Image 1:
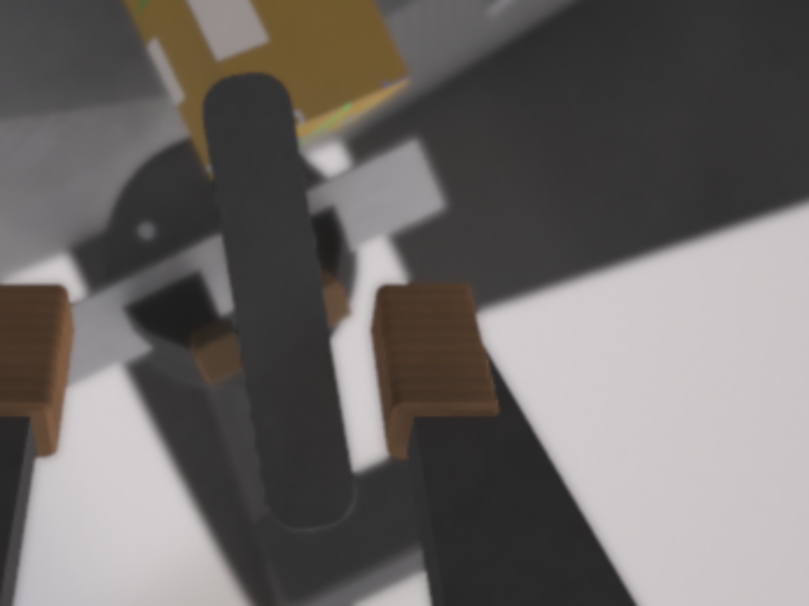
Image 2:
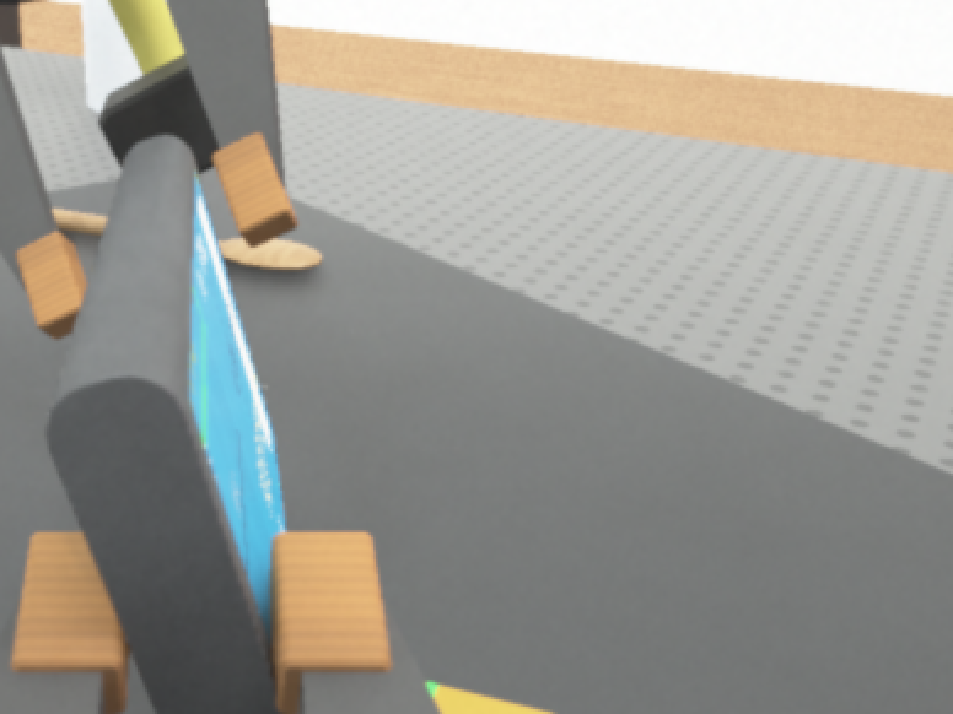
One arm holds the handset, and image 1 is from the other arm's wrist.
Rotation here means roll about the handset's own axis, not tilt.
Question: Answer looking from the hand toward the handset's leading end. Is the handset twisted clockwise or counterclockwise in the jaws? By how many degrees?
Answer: 17° counterclockwise
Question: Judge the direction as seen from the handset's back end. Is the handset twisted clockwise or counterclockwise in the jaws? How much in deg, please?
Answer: 17° counterclockwise
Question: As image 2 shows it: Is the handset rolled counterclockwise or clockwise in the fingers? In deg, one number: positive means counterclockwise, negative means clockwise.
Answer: 17
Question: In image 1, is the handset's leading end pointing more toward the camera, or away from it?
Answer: Toward
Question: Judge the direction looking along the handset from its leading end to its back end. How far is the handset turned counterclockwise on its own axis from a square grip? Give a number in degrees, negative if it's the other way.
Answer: -17
